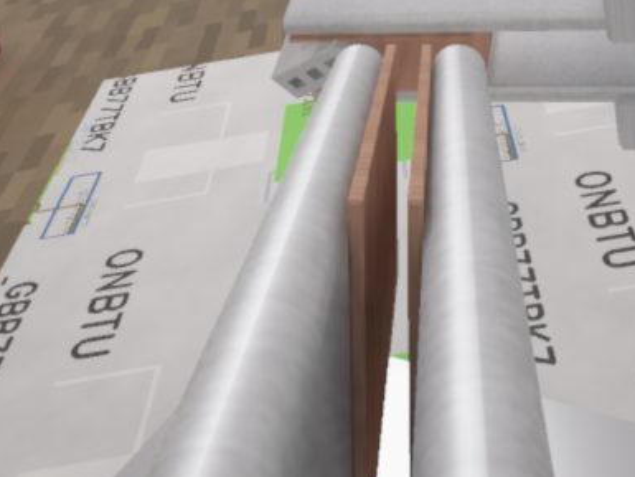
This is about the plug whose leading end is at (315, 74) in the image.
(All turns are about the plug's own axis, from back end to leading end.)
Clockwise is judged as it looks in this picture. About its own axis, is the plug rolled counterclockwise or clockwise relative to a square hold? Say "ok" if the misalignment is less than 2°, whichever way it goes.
counterclockwise
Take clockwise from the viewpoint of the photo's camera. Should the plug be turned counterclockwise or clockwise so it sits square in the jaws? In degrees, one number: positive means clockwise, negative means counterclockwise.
+31
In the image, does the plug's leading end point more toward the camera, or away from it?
toward
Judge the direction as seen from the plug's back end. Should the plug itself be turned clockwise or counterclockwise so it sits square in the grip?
counterclockwise
